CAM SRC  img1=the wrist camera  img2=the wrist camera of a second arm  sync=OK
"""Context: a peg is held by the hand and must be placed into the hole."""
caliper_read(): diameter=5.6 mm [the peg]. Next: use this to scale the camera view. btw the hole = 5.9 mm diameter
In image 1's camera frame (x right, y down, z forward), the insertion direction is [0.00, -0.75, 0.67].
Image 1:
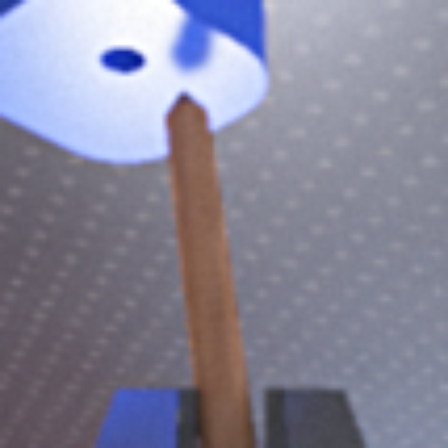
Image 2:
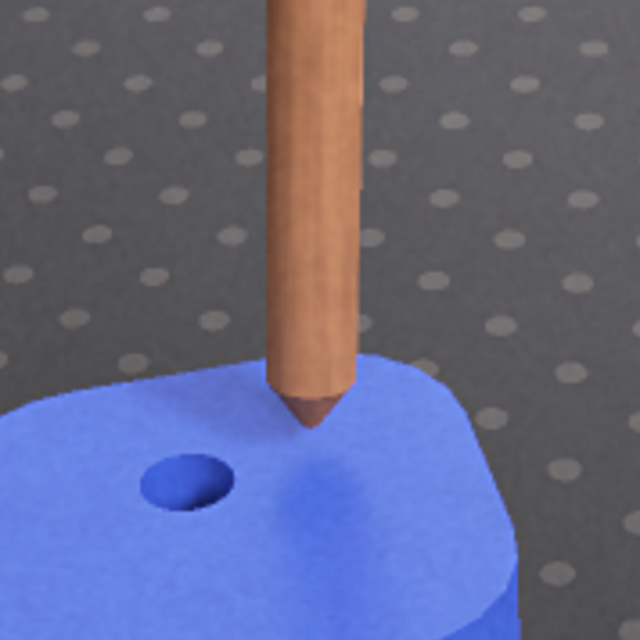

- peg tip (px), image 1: (183, 92)
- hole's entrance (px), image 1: (123, 60)
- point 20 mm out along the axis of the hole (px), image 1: (113, 210)
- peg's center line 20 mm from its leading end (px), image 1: (202, 241)
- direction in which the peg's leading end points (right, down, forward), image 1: [-0.13, -0.74, 0.66]
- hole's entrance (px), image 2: (187, 482)
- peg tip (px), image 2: (310, 423)
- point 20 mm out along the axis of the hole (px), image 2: (154, 203)
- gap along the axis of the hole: 1.5 mm
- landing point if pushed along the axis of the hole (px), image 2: (311, 443)
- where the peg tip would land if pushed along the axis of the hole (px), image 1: (183, 82)
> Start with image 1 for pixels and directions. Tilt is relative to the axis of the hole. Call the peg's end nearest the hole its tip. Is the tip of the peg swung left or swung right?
It's swung left.
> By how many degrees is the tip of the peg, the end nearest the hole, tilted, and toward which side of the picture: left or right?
7.5° to the left
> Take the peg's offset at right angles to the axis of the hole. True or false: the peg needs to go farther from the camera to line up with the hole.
False
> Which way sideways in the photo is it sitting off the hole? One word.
right
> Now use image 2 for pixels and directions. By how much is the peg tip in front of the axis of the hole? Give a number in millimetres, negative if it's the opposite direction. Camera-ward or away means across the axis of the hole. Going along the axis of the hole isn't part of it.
-2.8
